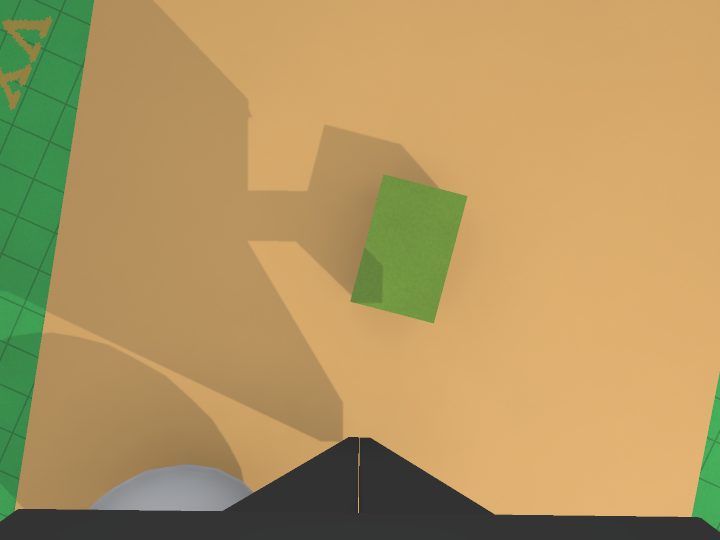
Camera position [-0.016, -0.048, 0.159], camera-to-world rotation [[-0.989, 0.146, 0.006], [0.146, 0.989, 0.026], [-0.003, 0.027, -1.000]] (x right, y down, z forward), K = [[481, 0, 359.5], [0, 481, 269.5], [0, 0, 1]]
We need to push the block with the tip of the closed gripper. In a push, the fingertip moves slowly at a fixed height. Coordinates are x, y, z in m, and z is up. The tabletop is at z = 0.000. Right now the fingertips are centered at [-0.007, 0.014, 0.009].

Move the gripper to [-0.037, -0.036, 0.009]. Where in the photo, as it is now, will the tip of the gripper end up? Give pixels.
[433, 283]

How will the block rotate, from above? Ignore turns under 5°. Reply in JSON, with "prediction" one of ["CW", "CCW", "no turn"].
{"prediction": "CCW"}
